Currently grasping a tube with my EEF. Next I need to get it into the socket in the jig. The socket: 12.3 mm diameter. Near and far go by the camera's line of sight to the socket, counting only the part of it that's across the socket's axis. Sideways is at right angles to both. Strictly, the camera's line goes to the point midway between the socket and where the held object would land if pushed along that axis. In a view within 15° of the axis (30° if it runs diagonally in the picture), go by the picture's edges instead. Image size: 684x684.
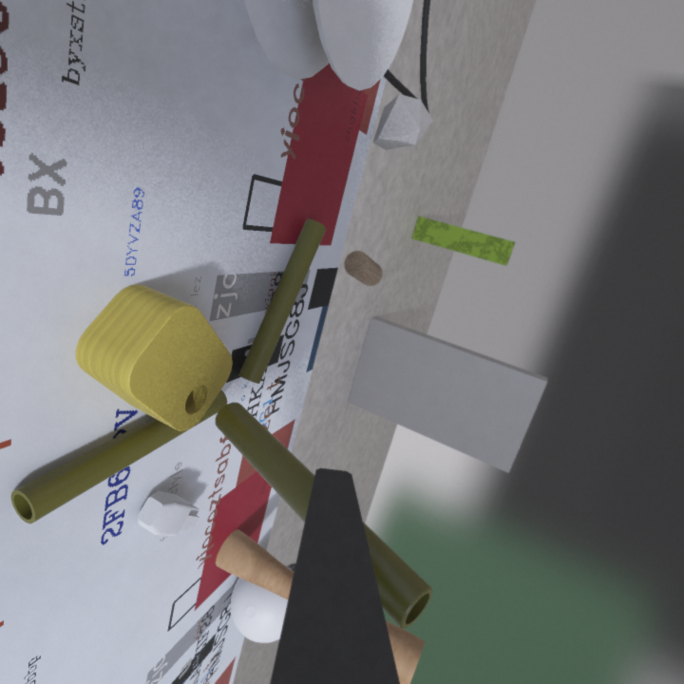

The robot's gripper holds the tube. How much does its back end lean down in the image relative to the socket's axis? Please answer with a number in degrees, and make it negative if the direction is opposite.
13.1

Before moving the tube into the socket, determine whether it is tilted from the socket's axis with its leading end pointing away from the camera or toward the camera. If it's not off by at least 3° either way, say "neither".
away

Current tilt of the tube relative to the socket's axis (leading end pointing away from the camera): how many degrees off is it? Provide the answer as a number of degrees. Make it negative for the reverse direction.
17.2
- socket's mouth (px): (196, 399)
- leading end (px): (229, 416)
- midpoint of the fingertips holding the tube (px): (328, 495)
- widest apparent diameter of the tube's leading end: 33 px
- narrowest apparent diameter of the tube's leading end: 22 px
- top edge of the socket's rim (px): (204, 385)
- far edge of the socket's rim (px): (204, 403)
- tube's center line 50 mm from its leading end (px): (310, 499)
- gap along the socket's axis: 16.2 mm
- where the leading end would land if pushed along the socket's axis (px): (196, 399)
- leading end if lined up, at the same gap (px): (229, 416)
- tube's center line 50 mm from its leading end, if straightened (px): (345, 474)
